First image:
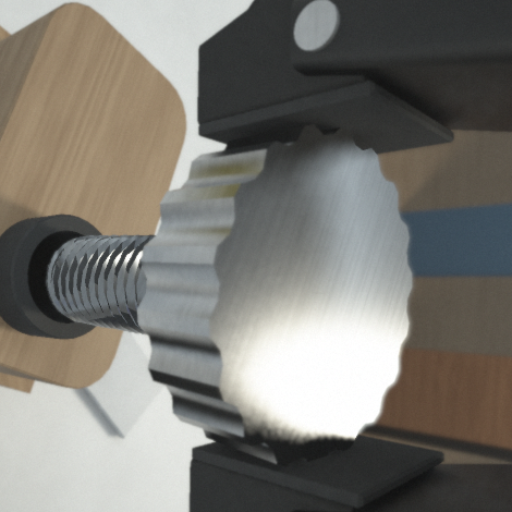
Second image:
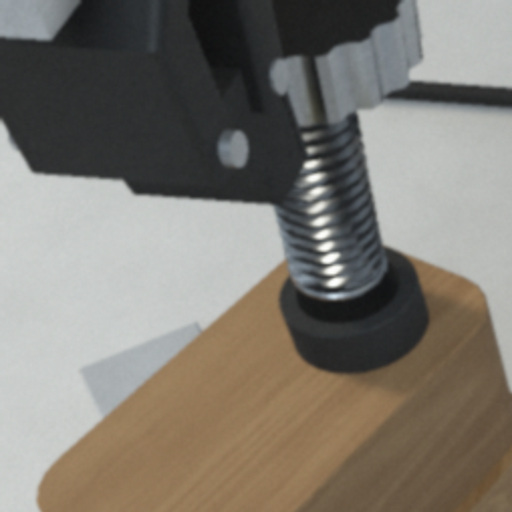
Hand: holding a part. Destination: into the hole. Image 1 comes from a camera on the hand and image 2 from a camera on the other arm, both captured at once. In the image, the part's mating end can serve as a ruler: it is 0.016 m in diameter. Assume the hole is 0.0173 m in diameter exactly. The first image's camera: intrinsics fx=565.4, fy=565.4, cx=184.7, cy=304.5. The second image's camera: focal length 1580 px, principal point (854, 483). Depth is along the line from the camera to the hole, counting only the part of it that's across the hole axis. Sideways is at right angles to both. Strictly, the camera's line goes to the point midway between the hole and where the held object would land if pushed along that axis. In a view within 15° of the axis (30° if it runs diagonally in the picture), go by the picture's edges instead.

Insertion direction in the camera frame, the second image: [0.01, 0.64, 0.77]
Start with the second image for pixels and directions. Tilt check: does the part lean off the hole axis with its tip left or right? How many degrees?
Left, 5 degrees
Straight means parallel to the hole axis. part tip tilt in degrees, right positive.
-5
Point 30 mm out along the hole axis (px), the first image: (185, 276)
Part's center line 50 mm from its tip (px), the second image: (280, 5)
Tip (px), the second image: (339, 271)
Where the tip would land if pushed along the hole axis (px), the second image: (344, 285)
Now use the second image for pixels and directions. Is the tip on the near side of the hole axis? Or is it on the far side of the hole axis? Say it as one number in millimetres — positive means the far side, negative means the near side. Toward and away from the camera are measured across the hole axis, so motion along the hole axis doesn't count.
0.7
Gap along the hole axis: 3.3 mm
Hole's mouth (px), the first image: (68, 277)
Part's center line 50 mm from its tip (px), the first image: (309, 297)
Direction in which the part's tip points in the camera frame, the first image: [-0.66, -0.08, 0.74]
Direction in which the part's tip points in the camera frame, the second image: [-0.07, 0.67, 0.74]
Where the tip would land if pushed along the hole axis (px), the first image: (72, 279)
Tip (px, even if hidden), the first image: (83, 279)
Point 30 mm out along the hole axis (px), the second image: (298, 145)
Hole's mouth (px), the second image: (348, 287)
